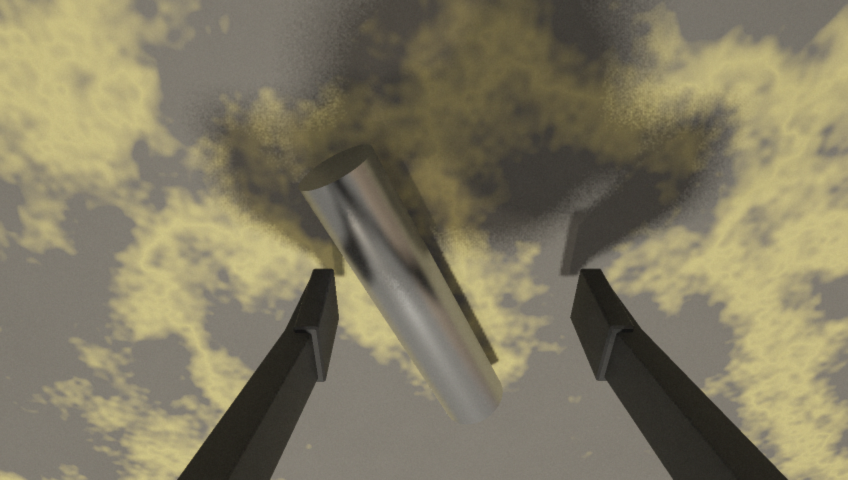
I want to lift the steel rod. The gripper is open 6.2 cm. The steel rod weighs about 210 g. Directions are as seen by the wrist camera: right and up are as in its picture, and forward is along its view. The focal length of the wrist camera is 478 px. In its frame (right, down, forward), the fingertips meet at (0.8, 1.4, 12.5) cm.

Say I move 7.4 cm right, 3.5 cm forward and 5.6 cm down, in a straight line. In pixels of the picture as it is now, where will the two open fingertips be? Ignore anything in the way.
(579, 450) and (764, 449)

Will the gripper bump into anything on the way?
Yes

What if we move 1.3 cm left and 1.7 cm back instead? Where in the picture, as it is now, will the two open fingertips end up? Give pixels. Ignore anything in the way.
(268, 302) and (542, 301)
